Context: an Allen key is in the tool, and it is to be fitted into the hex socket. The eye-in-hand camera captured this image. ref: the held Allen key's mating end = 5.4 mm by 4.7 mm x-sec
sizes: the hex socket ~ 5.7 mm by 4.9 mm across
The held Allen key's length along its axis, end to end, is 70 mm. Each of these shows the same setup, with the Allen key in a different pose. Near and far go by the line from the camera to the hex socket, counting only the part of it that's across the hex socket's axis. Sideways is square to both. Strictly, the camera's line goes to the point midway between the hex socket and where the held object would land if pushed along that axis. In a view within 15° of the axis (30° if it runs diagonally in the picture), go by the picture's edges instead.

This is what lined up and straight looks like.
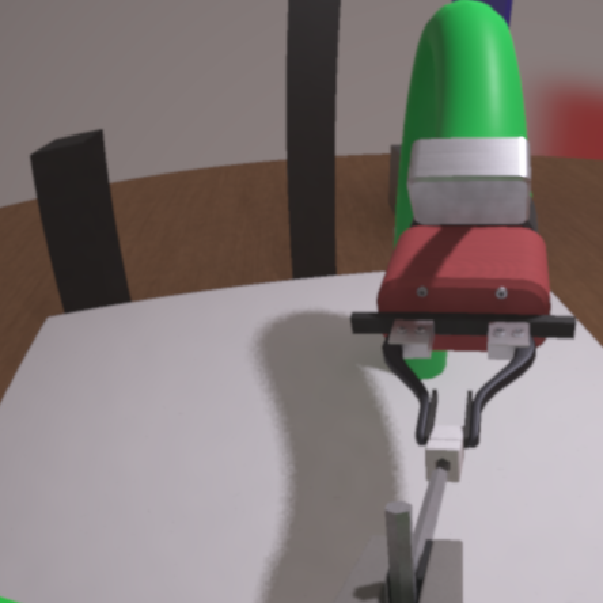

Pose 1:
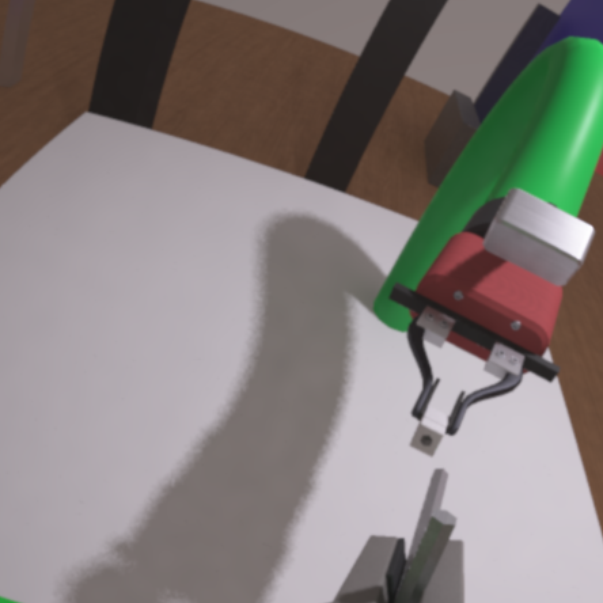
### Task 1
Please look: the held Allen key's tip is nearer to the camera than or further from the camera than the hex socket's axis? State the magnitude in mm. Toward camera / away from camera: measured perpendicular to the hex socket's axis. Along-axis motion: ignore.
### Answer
Nearer, 17.5 mm
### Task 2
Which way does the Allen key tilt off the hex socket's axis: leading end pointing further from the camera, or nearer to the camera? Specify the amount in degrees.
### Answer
Further, 2 degrees
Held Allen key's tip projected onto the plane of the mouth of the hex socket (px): x=457, y=410
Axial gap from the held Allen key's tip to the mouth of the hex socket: 60.1 mm

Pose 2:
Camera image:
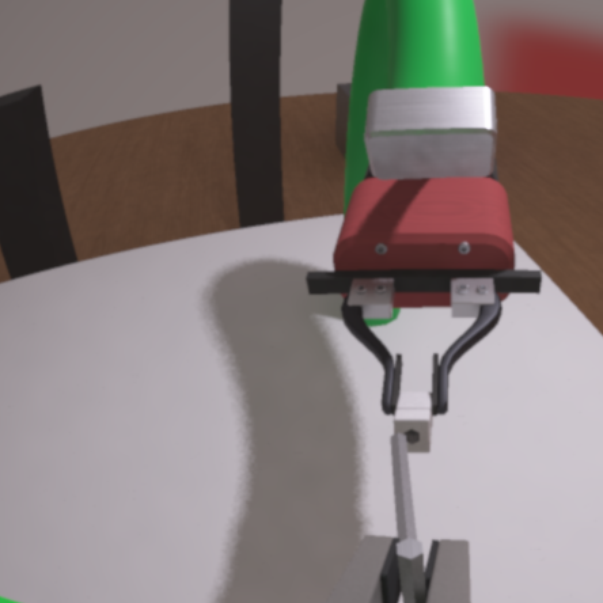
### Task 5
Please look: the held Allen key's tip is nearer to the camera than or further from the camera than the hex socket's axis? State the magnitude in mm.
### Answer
Nearer, 1.7 mm
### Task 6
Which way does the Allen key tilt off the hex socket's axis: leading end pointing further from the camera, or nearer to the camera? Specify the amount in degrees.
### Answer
Nearer, 7 degrees
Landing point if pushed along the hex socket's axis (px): x=400, y=429
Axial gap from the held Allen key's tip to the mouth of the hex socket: 6.4 mm

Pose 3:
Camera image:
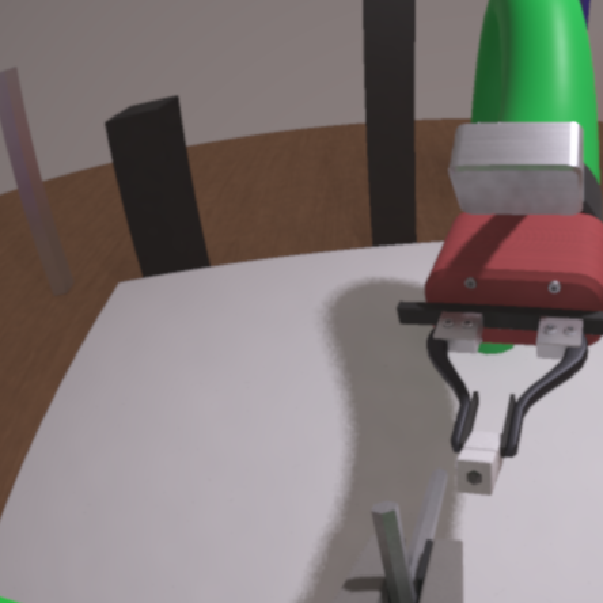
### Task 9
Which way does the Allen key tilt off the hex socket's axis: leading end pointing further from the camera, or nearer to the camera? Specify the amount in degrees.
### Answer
Further, 7 degrees
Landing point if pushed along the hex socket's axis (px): x=440, y=474
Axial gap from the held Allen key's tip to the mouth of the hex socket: 0.5 mm

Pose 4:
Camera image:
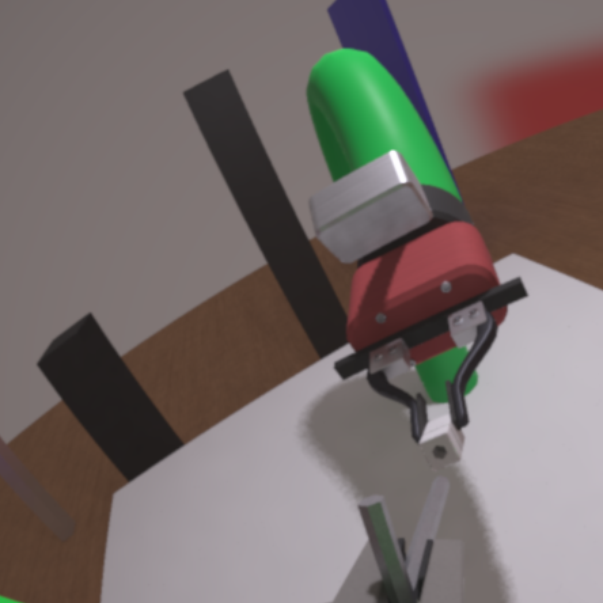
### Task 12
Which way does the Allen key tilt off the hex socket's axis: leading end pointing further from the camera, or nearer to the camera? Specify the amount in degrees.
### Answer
Further, 3 degrees
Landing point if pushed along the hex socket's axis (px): x=449, y=454
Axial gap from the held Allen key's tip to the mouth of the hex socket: 23.9 mm

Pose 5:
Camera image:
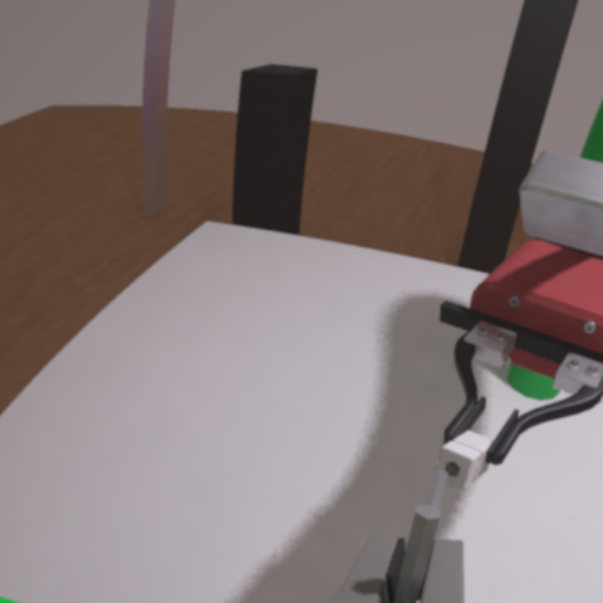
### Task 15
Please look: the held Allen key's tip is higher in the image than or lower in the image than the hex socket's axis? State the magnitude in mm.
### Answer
Lower, 0.6 mm
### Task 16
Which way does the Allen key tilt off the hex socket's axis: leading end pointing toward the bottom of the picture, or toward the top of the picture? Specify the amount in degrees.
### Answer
Up, 6 degrees
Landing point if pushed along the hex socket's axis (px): x=445, y=470
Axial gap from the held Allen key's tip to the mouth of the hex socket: 4.7 mm

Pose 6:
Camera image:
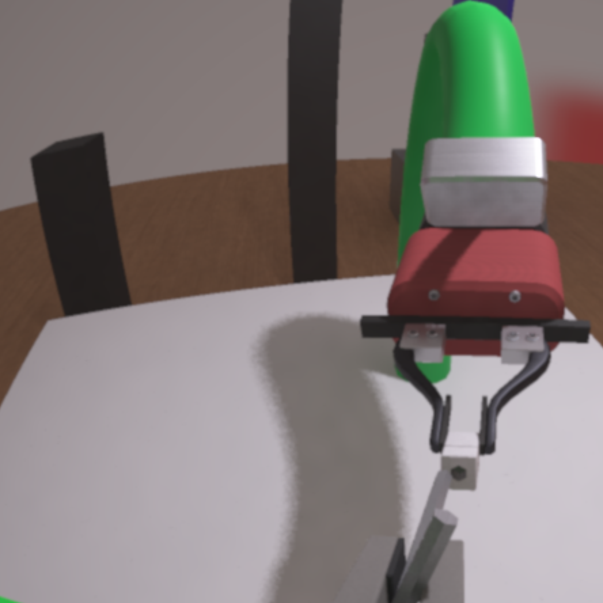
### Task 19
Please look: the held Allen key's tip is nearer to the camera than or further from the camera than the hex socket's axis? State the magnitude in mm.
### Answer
Further, 1.2 mm
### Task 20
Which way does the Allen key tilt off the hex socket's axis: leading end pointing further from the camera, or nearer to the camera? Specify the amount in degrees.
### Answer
0 degrees
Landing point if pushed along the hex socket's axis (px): x=444, y=473
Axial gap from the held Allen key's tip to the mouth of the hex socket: 2.3 mm
